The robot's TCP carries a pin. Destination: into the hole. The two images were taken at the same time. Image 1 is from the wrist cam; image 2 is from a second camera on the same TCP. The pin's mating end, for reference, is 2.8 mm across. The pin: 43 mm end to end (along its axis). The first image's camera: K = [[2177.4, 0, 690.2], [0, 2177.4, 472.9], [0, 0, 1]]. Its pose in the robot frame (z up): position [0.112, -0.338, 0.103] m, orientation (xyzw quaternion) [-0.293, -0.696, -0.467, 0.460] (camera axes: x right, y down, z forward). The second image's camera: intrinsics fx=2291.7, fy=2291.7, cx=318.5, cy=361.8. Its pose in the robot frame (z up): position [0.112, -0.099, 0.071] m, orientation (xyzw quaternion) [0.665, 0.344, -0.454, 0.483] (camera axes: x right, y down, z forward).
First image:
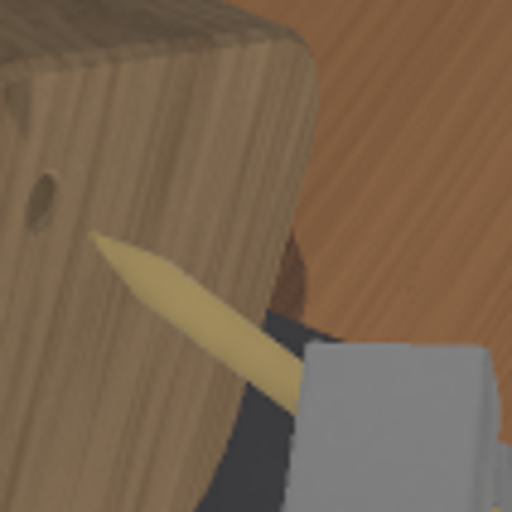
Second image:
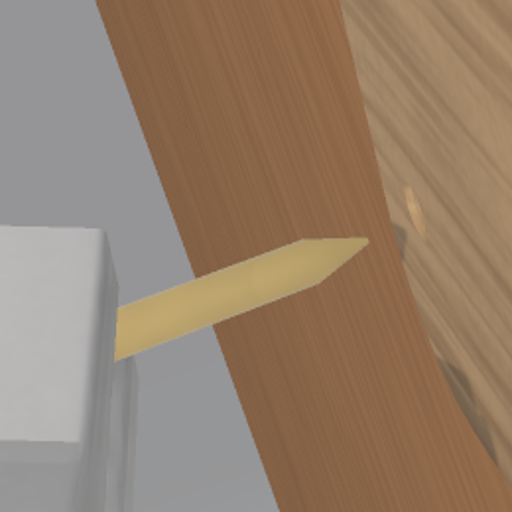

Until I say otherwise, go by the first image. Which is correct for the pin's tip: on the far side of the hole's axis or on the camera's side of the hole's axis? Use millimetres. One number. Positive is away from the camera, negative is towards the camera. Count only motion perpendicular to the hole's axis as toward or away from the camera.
-0.3
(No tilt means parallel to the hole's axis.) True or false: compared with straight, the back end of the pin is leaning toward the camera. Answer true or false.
false
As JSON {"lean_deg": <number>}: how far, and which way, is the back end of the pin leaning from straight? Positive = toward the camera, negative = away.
{"lean_deg": -16}
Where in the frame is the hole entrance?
(45, 201)
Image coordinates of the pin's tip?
(91, 233)
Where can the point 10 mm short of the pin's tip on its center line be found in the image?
(233, 340)
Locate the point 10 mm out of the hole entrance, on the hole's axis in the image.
(198, 265)
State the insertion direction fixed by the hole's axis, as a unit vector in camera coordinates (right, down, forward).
[-0.91, -0.38, 0.14]
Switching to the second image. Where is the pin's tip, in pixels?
(366, 240)
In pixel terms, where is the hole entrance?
(415, 211)
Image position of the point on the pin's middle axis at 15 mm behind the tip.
(155, 320)
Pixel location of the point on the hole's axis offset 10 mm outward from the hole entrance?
(260, 265)
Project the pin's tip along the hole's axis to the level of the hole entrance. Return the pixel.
(419, 222)
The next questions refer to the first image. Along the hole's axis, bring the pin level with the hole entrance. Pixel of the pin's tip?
(38, 211)
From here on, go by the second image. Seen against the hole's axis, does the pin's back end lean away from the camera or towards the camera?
Towards
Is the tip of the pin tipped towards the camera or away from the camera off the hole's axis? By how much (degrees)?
Away, 22°
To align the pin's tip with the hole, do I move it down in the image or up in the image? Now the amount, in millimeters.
Up, 0.7 mm
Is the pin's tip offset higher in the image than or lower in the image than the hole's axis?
Lower
